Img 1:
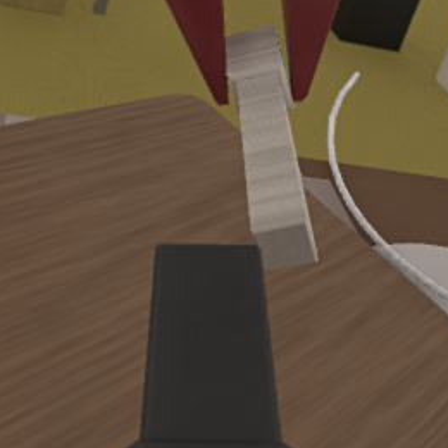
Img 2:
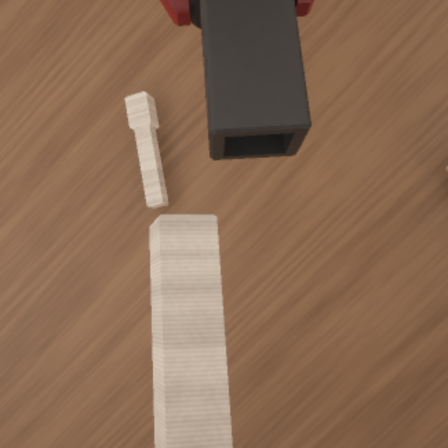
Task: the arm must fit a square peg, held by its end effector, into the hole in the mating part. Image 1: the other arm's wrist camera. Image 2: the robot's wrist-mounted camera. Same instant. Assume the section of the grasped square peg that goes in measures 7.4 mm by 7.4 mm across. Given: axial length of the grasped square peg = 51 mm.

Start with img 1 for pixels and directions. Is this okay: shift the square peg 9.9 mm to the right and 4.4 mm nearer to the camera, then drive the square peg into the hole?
Not yet. That move goes the wrong way. Twist the square peg 16° anticlockwise, as seen from its back end. Move the square peg 9.9 mm to the left and 4.4 mm nearer to the camera. Then push it straight in.
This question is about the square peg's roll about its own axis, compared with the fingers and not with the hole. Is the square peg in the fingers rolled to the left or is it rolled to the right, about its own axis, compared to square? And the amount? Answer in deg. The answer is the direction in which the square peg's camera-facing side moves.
12° left
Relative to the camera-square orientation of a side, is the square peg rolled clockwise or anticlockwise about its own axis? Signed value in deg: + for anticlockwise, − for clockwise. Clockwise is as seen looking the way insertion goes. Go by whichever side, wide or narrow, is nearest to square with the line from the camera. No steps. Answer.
-6
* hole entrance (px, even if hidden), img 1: (207, 281)
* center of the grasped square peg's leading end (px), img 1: (285, 247)
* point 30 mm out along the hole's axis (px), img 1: (205, 124)
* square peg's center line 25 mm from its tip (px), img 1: (267, 129)
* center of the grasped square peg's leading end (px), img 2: (181, 219)
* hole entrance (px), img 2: (256, 145)
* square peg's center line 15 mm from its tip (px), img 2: (187, 341)
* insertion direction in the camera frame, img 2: [-0.03, -0.94, 0.33]
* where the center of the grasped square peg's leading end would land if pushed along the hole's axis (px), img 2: (178, 157)
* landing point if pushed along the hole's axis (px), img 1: (293, 303)
